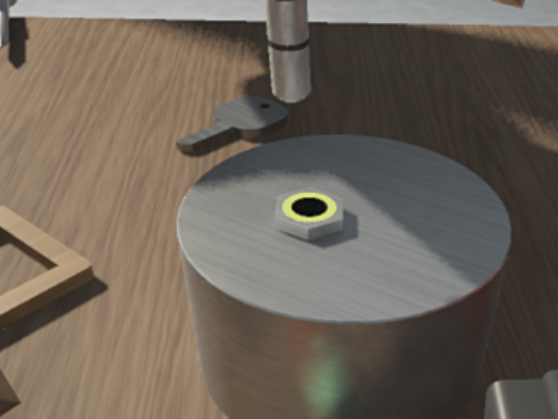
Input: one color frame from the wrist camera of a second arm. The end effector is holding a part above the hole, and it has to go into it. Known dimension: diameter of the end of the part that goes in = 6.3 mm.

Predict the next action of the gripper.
Swing the part's top 4 degrees away from the camera, pivoting on its leading end. Shift the part 2.7 mm right and 1.1 mm toward the camera. Then push it straight in.
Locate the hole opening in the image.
[309, 207]
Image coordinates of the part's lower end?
[291, 95]
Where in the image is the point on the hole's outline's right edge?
[328, 207]
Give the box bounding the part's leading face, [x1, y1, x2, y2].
[278, 88, 305, 102]
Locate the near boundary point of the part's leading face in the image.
[291, 102]
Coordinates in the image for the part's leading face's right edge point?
[305, 95]
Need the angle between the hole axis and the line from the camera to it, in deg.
57 degrees
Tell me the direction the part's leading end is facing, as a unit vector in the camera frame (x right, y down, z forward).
[-0.03, 0.67, 0.74]
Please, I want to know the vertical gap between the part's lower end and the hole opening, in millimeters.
21.1 mm
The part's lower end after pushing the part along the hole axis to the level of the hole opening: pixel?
[295, 203]
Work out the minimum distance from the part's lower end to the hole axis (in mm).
2.9 mm
